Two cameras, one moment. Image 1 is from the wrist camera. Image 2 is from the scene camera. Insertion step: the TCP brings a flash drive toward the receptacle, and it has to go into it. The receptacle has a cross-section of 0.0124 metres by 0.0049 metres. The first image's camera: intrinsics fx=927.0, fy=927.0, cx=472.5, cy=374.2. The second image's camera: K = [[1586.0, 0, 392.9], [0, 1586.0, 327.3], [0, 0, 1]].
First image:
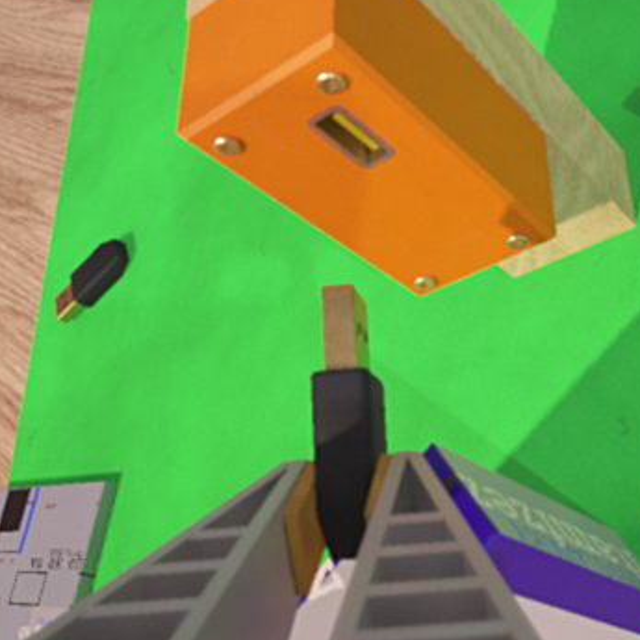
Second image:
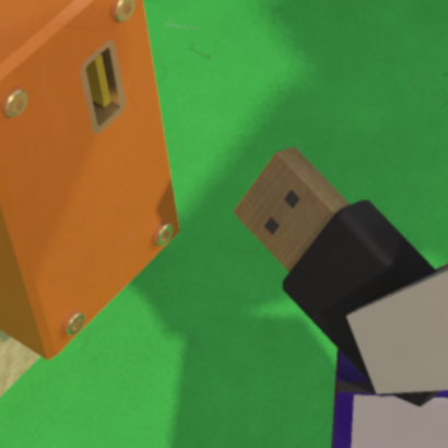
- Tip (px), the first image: (344, 294)
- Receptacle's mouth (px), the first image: (352, 138)
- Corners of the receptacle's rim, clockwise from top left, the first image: (313, 123), (337, 109), (389, 152), (366, 165)
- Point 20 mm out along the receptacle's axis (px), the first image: (351, 243)
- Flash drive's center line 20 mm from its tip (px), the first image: (351, 434)
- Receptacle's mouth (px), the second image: (103, 87)
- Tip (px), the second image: (262, 179)
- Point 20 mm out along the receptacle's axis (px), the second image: (214, 150)
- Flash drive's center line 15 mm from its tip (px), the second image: (337, 257)
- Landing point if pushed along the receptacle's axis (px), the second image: (99, 86)
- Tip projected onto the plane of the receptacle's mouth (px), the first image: (346, 137)
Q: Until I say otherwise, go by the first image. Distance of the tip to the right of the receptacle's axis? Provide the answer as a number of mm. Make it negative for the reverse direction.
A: -0.9
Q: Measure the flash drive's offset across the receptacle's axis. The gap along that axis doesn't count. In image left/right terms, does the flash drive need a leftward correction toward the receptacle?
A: No
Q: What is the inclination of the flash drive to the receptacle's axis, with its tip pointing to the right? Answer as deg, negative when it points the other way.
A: -3.2
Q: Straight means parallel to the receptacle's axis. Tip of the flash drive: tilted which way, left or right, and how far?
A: 3.2° to the left
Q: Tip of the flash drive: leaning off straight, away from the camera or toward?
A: Toward
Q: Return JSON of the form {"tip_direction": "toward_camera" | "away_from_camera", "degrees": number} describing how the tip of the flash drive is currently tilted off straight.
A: {"tip_direction": "toward_camera", "degrees": 18.1}
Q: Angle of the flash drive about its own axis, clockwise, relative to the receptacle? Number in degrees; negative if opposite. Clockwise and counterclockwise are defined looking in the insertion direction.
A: 30.8
